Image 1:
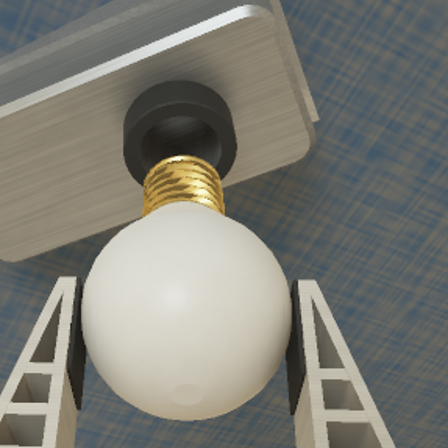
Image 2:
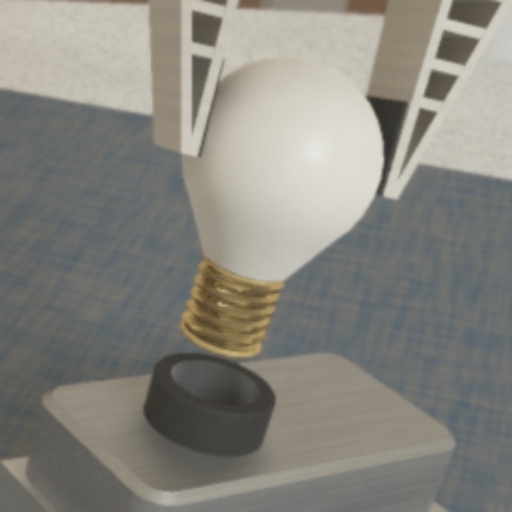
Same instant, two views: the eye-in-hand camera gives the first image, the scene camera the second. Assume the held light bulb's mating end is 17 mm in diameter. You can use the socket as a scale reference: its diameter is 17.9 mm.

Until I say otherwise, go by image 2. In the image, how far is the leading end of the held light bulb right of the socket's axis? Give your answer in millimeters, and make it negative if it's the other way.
-1.6

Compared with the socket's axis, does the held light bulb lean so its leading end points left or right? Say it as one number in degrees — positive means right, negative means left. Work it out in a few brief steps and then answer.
Leading end at (219, 338)
50 mm back along its center line: (301, 98)
If it were straight, that would be at (289, 96)
The difference has a component of 11.8 px right
At about 5.55 px/mm, that's 11.8 / 5.55 = 2.1 mm
Its rear end leans asin(2.1 / 50) = 2° that way, so its leading end points left
So: -2

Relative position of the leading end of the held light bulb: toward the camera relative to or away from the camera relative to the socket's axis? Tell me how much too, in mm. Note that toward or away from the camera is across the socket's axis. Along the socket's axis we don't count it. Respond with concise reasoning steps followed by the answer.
Image 2: leading end at (219, 338), socket at (215, 382)
Image 1: leading end at (182, 186), socket at (180, 152)
Let g be the gap along the axis, d the offset away from image 2's camera, and s the offset to the right in image 2
s ≈ -1.6 mm
In image 2 it looks 8.4 mm out along the axis: 0.9 g + 0.43 d = 8.4
In image 1 it looks -0.2 mm across the axis (right is positive): -0.49 d - 0.87 s = -0.2
Solving: g = 7.8 mm, d = 3.2 mm
So: away, 3.2 mm
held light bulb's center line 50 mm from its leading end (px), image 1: (186, 362)
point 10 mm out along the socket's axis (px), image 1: (183, 178)
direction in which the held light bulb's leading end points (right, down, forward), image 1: [0.03, -0.64, 0.77]
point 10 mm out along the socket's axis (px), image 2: (228, 337)
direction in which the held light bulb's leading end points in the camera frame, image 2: [-0.24, 0.88, 0.41]
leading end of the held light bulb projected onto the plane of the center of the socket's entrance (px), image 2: (209, 373)
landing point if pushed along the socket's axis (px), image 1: (180, 166)

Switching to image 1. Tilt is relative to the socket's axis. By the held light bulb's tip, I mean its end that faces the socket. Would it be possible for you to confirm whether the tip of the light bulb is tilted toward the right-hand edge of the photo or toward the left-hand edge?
It is tilted toward the right-hand edge.

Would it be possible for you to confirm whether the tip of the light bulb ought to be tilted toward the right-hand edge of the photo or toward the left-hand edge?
It ought to be tilted toward the left-hand edge.
